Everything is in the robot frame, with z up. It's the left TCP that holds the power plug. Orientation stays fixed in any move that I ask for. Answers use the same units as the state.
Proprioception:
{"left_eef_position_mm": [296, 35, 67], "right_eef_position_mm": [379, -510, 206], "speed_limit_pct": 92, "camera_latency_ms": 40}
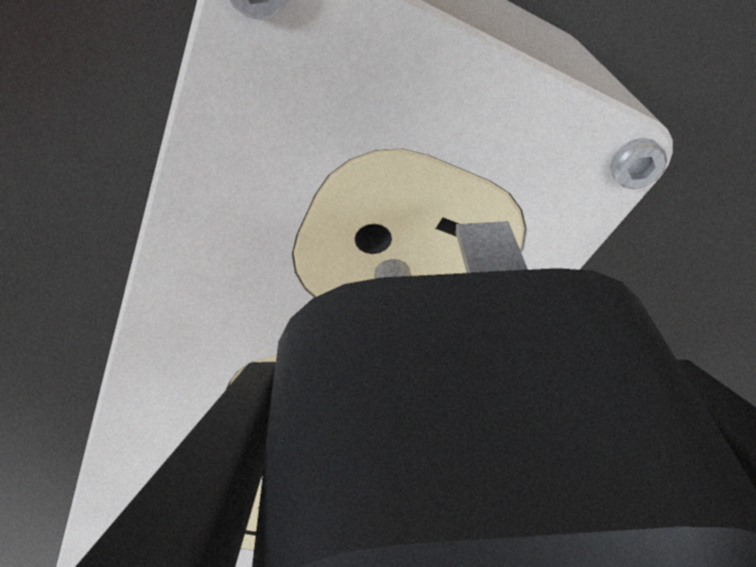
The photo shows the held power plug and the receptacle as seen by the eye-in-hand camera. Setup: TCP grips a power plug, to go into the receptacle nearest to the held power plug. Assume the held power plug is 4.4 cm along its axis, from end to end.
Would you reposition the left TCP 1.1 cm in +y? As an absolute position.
[296, 46, 67]
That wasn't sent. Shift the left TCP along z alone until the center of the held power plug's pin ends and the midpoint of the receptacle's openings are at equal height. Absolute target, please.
[296, 35, 56]
